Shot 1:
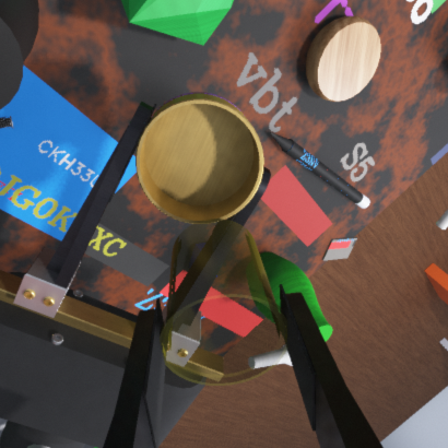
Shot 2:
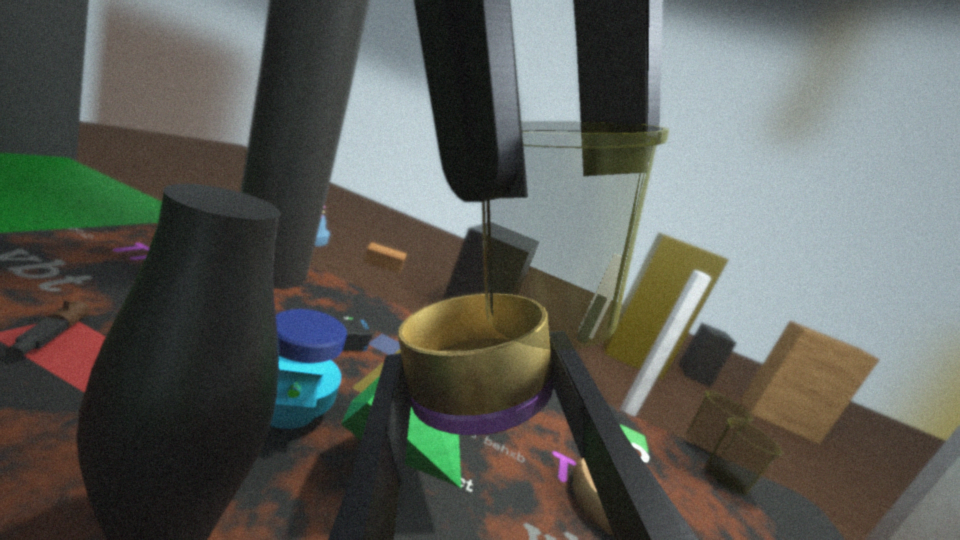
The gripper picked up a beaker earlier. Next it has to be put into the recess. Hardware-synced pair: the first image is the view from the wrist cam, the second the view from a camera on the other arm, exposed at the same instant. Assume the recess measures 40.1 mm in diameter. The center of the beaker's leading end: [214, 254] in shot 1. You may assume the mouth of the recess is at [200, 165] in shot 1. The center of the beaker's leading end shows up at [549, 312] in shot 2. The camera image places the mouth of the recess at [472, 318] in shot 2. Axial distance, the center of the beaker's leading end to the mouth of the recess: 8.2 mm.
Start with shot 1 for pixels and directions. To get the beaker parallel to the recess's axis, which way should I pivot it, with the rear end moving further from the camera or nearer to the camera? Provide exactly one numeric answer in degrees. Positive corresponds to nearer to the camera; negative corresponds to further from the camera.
11

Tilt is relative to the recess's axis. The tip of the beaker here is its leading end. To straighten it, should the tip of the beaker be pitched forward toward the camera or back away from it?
The tip should be pitched back away from the camera.

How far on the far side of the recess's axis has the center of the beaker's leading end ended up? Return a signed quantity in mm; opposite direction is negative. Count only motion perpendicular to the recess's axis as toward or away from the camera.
29.4

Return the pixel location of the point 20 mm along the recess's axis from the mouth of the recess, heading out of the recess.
[201, 182]

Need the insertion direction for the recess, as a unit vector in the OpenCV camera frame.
[-0.08, -0.39, 0.92]

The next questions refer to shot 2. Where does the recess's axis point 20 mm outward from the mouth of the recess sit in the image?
[462, 251]

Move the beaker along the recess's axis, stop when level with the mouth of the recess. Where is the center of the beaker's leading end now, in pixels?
[552, 345]

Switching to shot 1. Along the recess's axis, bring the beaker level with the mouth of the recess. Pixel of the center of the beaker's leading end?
[213, 244]
